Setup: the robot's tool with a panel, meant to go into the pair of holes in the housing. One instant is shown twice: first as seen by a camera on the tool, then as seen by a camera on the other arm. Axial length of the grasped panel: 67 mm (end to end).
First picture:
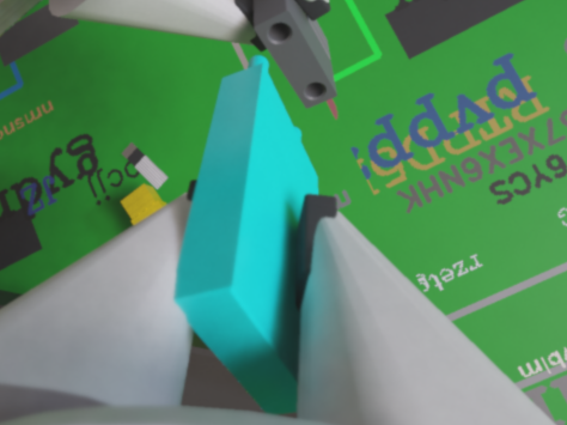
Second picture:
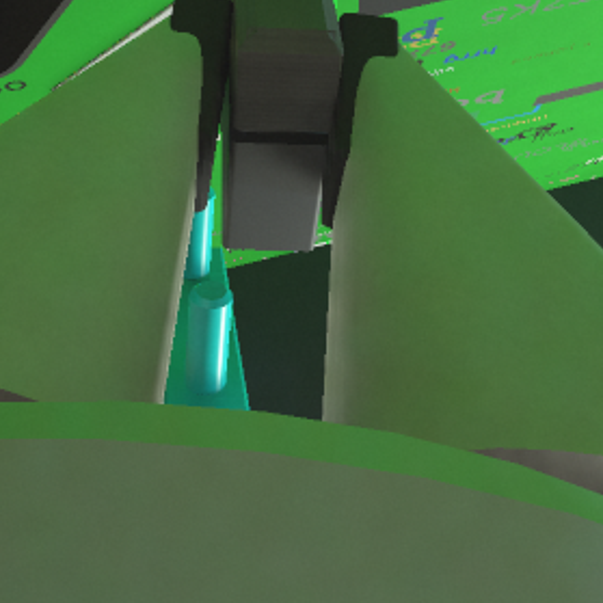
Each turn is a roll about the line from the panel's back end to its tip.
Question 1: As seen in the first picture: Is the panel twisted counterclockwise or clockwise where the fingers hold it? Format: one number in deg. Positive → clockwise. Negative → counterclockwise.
-30
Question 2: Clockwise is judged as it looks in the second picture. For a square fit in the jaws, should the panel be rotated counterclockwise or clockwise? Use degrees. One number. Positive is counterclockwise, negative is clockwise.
30
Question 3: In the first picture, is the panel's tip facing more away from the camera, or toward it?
Away
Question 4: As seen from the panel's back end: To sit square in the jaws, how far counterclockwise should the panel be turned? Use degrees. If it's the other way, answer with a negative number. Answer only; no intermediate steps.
-30
